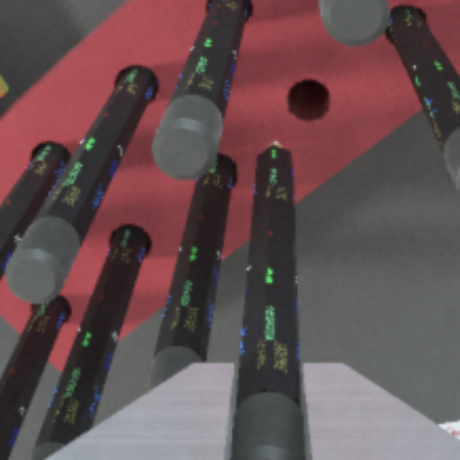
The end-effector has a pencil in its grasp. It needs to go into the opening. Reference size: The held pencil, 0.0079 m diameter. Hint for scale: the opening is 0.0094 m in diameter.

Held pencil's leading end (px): (275, 142)
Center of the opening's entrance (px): (308, 100)
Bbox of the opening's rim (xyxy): [287, 79, 330, 121]
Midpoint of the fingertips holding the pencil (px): (268, 404)
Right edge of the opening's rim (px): (330, 100)
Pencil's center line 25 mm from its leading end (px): (274, 175)
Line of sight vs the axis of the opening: 14.9°
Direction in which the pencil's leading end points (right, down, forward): [0.01, -0.49, 0.87]
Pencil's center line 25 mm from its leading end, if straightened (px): (274, 180)
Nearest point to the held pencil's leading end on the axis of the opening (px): (309, 103)
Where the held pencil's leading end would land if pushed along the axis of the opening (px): (275, 140)
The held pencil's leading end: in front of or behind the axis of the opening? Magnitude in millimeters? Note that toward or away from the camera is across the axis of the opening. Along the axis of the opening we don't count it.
8.9 mm behind
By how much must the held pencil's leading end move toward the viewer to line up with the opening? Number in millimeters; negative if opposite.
8.9
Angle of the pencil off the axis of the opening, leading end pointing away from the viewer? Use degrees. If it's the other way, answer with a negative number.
2.4
